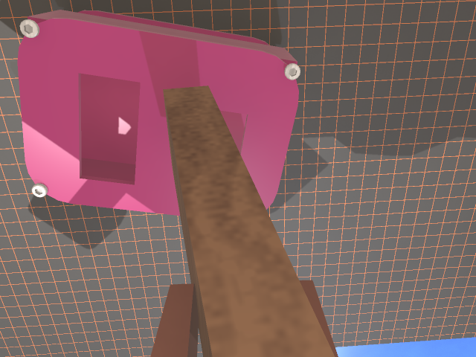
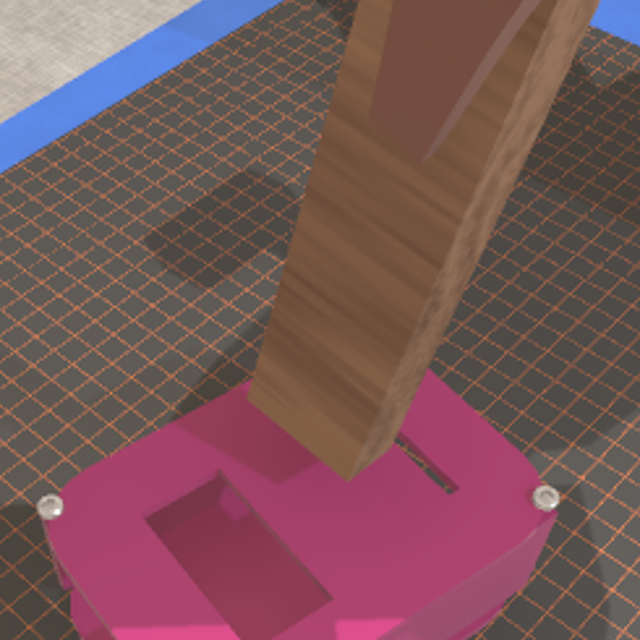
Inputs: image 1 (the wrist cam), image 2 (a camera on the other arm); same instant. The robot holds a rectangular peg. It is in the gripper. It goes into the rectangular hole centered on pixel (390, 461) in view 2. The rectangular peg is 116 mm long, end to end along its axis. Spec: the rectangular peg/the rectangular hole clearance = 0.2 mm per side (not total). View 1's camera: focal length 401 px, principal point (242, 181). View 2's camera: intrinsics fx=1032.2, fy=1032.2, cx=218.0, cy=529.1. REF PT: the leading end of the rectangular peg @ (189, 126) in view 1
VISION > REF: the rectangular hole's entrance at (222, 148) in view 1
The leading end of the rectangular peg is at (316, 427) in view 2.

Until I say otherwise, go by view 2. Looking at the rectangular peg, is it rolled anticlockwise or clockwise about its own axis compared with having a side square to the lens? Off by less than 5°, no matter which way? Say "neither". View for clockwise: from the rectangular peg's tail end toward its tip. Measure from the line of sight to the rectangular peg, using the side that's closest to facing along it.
clockwise
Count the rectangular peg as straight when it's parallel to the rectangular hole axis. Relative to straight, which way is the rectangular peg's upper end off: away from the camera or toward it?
Its upper end is off away from the camera.
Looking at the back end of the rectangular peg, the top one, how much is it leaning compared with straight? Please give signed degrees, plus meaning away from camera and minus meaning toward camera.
+5°
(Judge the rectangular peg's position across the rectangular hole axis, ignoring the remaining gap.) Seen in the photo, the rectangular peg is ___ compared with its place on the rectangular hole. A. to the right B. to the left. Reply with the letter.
B
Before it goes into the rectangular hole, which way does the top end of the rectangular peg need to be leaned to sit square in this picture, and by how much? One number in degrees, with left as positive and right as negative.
10°
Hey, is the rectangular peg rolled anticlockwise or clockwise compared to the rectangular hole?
anticlockwise
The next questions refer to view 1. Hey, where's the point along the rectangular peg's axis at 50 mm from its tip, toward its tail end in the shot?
(209, 201)
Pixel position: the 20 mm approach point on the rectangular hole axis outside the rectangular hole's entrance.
(222, 168)
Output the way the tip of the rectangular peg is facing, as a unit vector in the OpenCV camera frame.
[-0.23, -0.53, 0.82]
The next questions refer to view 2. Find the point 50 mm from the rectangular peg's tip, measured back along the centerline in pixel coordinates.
(378, 261)
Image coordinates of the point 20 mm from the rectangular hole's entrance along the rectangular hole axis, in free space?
(400, 408)
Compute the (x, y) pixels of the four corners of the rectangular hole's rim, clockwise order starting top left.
(322, 434), (373, 405), (460, 488), (407, 521)
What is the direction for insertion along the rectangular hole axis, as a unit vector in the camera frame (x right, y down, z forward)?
[0.02, 0.56, 0.83]
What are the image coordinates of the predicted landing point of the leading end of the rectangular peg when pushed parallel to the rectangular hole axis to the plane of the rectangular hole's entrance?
(313, 458)
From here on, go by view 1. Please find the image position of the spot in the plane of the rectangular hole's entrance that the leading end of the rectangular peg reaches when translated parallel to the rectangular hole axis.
(190, 117)
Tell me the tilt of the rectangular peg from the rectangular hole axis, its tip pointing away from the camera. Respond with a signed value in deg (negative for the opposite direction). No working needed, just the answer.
-5
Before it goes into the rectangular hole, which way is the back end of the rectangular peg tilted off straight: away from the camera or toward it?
The back end is tilted 5° away from the camera.
